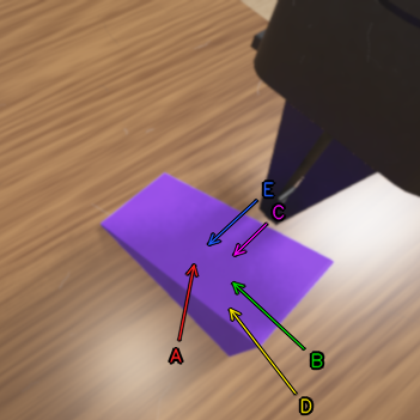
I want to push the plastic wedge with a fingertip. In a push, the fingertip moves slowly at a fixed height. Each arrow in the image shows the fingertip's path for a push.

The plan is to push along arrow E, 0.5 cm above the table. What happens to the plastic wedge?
It slides, and turns counterclockwise by about 5° (seen from above).
